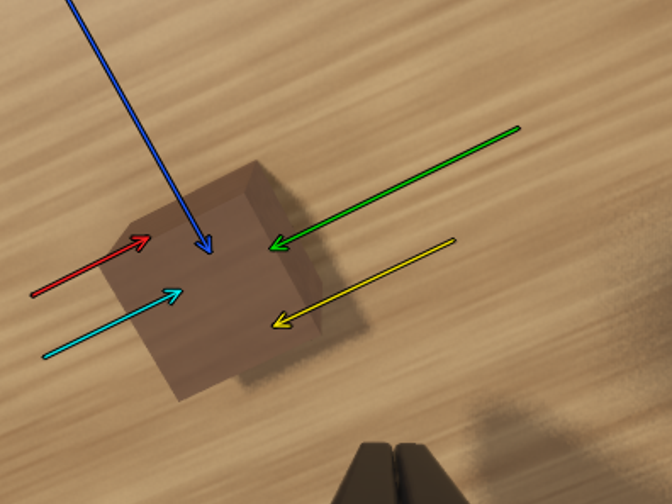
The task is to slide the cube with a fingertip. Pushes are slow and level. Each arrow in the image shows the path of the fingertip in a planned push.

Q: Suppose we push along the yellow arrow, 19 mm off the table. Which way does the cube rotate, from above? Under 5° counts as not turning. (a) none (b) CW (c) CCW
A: b
